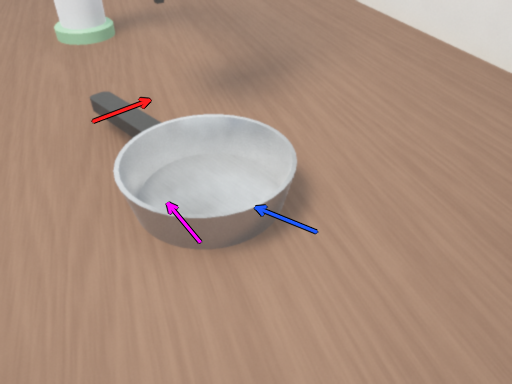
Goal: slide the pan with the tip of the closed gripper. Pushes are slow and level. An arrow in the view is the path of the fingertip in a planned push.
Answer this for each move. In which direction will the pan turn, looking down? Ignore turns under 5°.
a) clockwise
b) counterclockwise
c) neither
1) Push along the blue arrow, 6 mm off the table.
c
